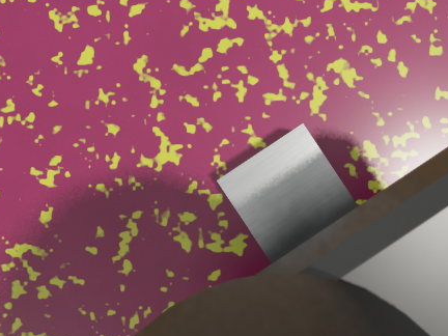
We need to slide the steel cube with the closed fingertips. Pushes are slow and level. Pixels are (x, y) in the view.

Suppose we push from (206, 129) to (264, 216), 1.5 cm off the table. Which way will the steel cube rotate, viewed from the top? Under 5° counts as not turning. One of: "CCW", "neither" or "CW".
CCW

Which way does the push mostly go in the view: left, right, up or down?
down
